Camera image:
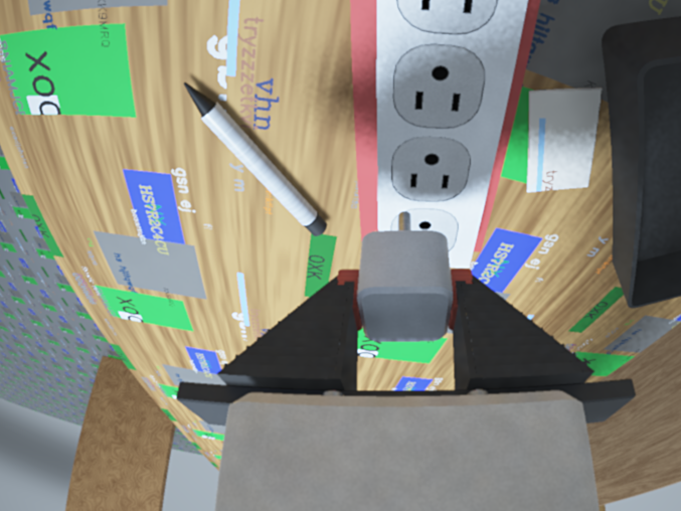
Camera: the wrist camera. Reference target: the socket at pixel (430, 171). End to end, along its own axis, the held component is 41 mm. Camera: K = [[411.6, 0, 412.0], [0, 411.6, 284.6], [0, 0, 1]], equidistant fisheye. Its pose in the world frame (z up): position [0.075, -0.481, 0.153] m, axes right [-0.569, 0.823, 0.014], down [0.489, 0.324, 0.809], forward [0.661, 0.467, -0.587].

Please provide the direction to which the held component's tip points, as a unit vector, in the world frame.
[0.00, 0.00, -1.00]
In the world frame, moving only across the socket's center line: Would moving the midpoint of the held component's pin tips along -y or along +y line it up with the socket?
+y
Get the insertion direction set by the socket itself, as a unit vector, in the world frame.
[0.00, 0.00, -1.00]
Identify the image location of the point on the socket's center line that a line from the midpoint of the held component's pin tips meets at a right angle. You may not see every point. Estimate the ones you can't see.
(433, 208)
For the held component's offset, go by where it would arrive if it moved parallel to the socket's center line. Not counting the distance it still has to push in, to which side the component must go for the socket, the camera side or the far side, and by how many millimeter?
To the camera side, 9 mm.
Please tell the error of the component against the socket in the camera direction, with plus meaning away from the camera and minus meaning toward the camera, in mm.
+9 mm
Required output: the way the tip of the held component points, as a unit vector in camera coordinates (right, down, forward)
[-0.01, -0.81, 0.59]
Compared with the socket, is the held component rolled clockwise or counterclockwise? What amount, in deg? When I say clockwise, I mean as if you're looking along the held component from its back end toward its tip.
2.2 deg counterclockwise
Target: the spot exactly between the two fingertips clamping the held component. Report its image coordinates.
(405, 281)
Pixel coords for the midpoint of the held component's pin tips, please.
(404, 226)
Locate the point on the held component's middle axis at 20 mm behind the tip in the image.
(404, 268)
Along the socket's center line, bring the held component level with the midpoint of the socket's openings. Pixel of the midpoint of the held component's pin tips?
(404, 188)
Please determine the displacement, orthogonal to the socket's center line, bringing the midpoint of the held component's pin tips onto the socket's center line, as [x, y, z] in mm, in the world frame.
[-13.3, 3.3, 0.0]
